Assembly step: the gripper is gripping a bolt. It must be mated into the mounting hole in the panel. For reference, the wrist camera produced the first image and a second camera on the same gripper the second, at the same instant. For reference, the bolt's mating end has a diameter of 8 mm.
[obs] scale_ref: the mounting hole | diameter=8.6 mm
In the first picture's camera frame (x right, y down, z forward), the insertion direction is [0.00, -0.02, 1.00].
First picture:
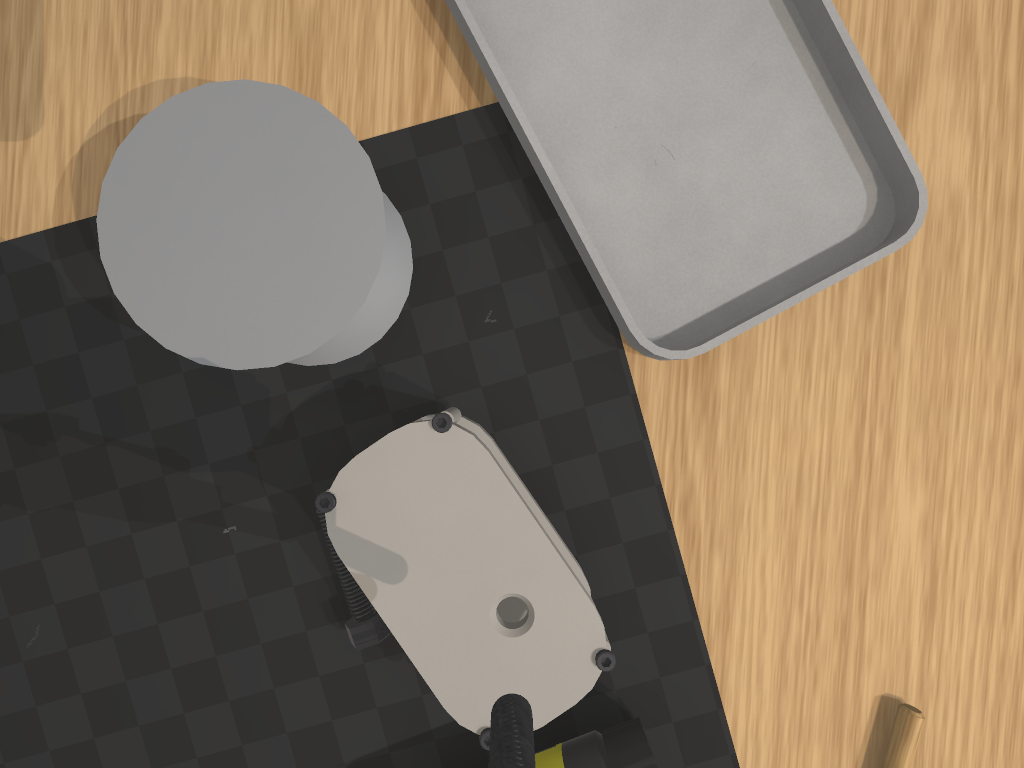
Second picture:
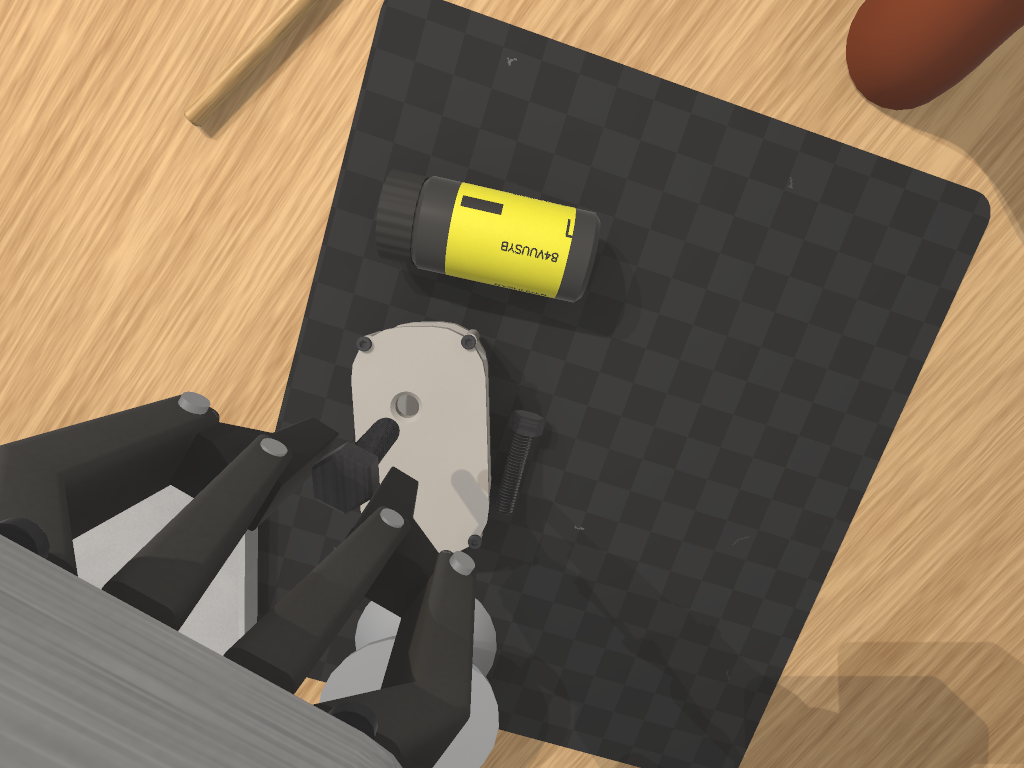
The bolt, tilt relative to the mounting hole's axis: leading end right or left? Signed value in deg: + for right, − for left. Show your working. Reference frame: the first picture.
Leading end at [511, 712]
10 mm back along its center line: [511, 749]
If it were straight, that would be at [511, 749]
The difference has a component of 0.0 px left
At about 5.83 px/mm, that's 0.0 / 5.83 = 0.0 mm
Its back end leans asin(0.0 / 10) = 0° that way
Answer: 0
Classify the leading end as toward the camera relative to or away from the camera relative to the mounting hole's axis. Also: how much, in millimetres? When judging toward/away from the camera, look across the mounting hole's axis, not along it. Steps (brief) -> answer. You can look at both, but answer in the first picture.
The first picture: leading end at [511, 712], mounting hole at [512, 615]
The second picture: leading end at [386, 430], mounting hole at [406, 407]
Let g be the gap along the axis, d the offset away from the first picture's camera, and s the offset to the right in the first picture
s ≈ -0.1 mm
In the first picture it looks 17.0 mm out along the axis: 0.41 g + 0.91 d = 17.0
In the second picture it looks 8.6 mm out along the axis: 0.29 g - 0.95 d + 0.12 s = 8.6
Solving: g = 36.7 mm, d = 2.1 mm
Answer: Away, 2.1 mm
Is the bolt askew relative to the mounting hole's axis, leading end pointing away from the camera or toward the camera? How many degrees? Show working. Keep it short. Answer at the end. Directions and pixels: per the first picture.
If it were straight, the bolt would be seen about 33° from end-on
It's seen about 33° from end-on
Its back end leans 33 - 33 = 0°
Answer: 0 deg
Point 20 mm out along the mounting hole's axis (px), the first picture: [512, 655]
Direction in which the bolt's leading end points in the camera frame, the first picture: [0.00, -0.02, 1.00]
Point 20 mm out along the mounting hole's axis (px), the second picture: [394, 421]
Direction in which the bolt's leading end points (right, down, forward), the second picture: [-0.01, -0.18, 0.98]
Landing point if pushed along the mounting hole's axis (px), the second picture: [409, 403]
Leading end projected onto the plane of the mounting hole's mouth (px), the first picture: [511, 622]
